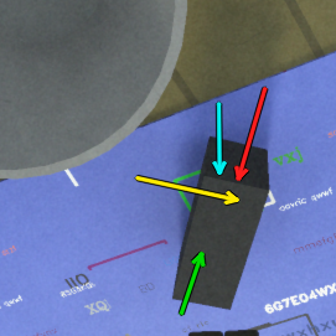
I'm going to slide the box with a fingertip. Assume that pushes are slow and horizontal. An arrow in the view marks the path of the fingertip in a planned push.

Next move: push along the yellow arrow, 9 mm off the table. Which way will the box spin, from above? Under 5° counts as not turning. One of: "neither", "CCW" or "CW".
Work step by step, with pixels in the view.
The push goes from [137, 178] to [236, 199].
In the view, it goes mostly right.
The center of mass is at [220, 223]. Projected to the push's height, it's at [220, 213].
The push's line passes above the center of mass.
Pushing right, above the center of mass, turns it clockwise.
Answer: CW
